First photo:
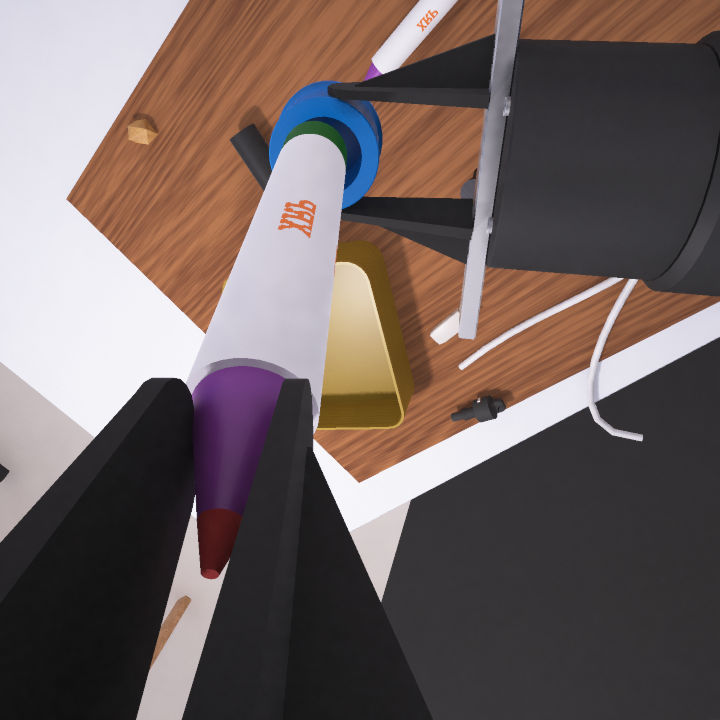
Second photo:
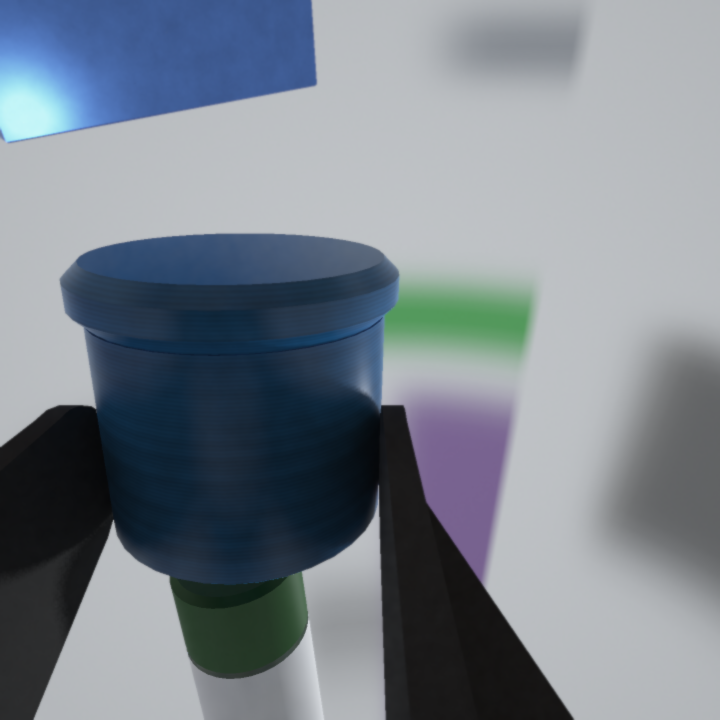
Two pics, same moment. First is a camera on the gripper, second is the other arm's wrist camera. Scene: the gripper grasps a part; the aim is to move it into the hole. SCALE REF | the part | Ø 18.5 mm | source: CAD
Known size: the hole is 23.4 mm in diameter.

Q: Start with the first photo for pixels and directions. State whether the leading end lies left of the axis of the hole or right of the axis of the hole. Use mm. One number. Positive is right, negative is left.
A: -2
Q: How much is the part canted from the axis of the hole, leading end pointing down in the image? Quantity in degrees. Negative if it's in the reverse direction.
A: -6
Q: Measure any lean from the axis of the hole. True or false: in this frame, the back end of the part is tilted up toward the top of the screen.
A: False
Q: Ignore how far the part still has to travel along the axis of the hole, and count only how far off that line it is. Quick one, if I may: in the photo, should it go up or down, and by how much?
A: Down, 3 mm
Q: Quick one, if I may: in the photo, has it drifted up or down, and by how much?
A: Up, 3 mm
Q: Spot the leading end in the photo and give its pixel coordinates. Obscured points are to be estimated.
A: (315, 153)
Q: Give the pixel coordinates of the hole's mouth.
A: (324, 157)
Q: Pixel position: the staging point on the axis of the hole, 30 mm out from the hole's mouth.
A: (316, 182)
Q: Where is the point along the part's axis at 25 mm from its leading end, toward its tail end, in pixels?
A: (307, 184)
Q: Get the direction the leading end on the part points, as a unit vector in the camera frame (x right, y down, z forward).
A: [0.02, -0.61, 0.79]
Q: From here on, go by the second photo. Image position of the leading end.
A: (234, 554)
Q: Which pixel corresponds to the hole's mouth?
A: (251, 495)
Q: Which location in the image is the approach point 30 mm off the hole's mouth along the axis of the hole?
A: (261, 662)
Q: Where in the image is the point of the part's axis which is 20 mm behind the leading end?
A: (254, 658)
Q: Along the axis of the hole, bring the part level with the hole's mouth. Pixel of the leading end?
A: (229, 488)
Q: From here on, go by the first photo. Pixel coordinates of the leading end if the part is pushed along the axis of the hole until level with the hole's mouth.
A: (318, 145)
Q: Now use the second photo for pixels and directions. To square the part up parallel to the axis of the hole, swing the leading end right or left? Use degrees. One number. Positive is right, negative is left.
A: 6
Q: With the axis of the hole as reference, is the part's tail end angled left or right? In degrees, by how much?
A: right, 6°
